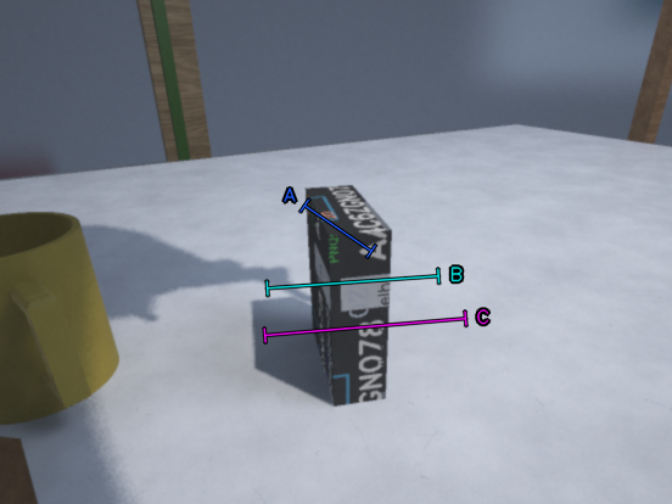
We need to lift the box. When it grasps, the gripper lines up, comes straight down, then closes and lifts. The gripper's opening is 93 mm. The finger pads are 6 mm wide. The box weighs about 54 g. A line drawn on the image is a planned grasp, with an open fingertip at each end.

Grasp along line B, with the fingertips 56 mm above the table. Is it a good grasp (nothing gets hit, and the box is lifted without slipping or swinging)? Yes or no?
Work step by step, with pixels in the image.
Open fingertips: [267, 288] and [438, 276]
Way in: clear.
The fingers overlap it by 40 mm from their tips.
Width at the pads: 29 mm
Once gripped, the pads press on it head-on.
Weight: about 54 g
Center of mass: [343, 289], 8 mm horizontally from the middle of where it's gripped
The pads can hold that.
Answer: Yes
